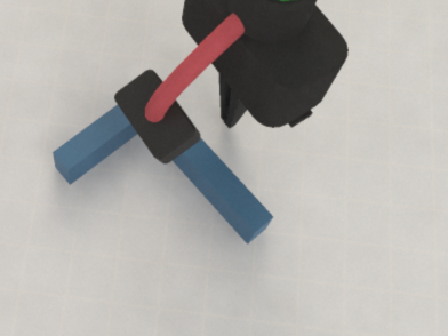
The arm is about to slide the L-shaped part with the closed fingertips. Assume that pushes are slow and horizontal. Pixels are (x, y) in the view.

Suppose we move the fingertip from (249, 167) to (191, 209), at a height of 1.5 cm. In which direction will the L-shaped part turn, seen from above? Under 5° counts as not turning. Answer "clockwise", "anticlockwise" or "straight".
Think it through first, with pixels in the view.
In the view, it goes mostly left.
The center of mass is at (163, 154).
The push's line passes below the center of mass.
Pushing left, below the center of mass, turns it clockwise.
Answer: clockwise
